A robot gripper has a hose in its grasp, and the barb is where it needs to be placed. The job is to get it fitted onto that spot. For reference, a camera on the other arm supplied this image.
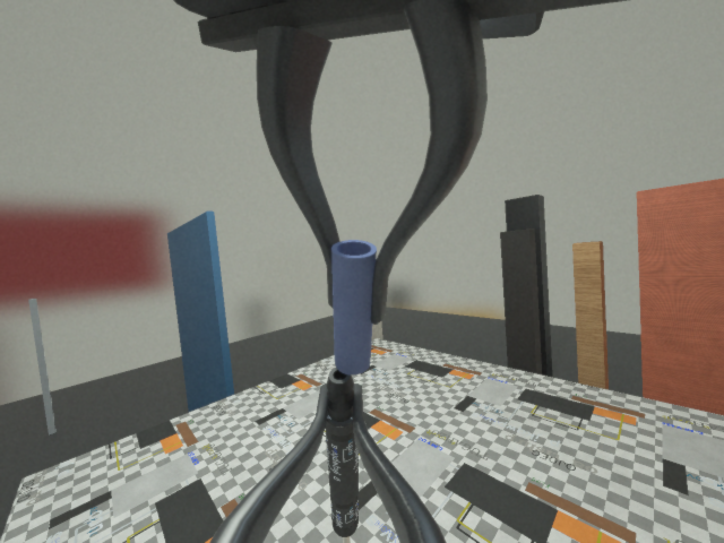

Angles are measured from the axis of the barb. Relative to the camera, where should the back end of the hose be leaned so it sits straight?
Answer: Away from the camera

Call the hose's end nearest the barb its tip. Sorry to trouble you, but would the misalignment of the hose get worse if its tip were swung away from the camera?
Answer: Yes

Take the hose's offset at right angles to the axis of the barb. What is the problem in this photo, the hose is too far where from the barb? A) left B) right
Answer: B

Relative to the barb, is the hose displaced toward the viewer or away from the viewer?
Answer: Away from the viewer
